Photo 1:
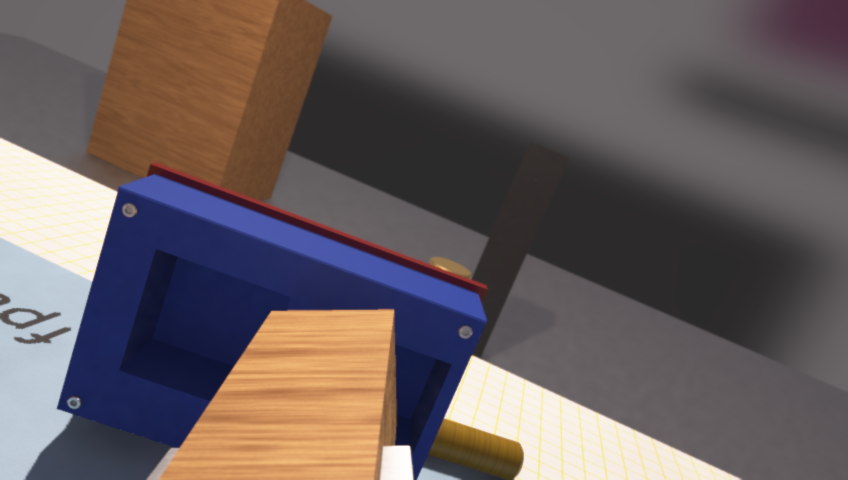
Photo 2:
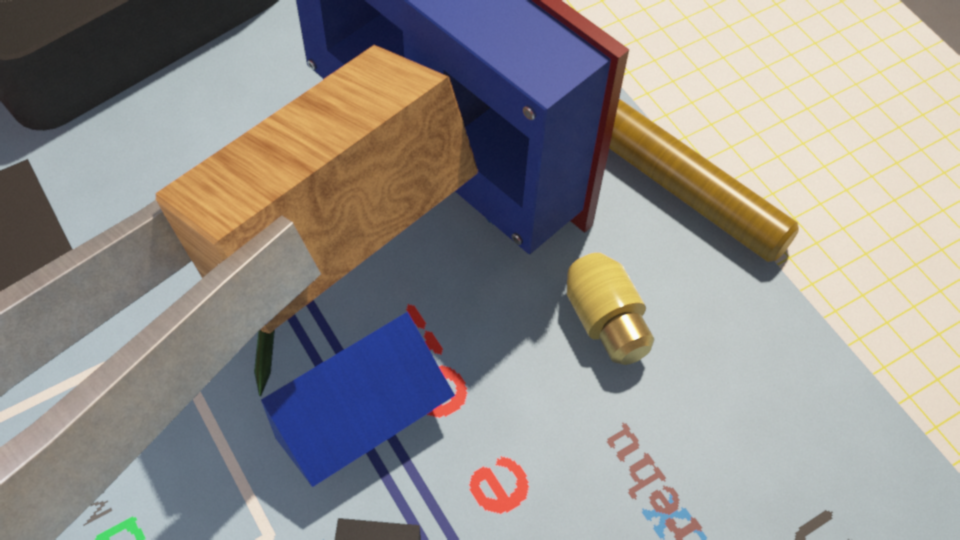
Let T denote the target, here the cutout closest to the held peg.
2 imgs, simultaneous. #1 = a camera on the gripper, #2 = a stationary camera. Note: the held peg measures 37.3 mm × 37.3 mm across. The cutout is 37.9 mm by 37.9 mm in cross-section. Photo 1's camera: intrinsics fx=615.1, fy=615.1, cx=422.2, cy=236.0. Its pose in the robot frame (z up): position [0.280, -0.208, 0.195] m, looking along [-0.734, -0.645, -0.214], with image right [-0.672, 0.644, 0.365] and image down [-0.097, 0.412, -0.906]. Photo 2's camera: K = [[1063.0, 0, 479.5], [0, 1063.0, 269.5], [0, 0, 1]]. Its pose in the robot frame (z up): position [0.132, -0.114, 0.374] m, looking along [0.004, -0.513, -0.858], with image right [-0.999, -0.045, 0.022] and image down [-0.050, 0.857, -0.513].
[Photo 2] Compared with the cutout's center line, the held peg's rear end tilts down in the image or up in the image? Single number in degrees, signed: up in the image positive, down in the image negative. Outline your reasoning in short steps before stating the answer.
Tip at (428, 107)
50 mm back along its center line: (307, 195)
If it were straight, that would be at (308, 196)
The difference has a component of 1.7 px up in the image
At about 3.33 px/mm, that's 1.7 / 3.33 = 0.5 mm
Its rear end leans asin(0.5 / 50) = 1° that way, so its tip points down in the image
So: +1
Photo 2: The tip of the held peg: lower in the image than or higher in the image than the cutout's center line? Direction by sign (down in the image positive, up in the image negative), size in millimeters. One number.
-19.3
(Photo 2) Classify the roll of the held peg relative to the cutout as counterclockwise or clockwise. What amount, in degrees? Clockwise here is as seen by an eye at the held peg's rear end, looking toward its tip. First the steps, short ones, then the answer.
Across its tip, its midline runs from (413, 61) to (442, 149)
Matched to the cutout, that would run from (427, 70) to (429, 140)
So it's rolled about 22° counterclockwise
So: Counterclockwise, 22°
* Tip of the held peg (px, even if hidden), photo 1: (336, 365)
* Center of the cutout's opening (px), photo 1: (377, 394)
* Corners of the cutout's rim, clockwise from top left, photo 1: (343, 325), (451, 364), (410, 459), (305, 424)
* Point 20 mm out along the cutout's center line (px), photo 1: (374, 426)
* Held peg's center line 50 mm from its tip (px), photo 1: (307, 458)
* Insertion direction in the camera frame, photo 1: [-0.02, -0.24, 0.97]
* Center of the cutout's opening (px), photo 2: (484, 140)
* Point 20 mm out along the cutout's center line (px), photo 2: (439, 175)
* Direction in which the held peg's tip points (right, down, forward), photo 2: [0.72, -0.59, 0.37]
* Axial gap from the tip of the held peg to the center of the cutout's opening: 8.6 mm
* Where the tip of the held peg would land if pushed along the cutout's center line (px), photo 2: (448, 93)
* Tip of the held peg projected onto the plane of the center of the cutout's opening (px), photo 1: (339, 353)
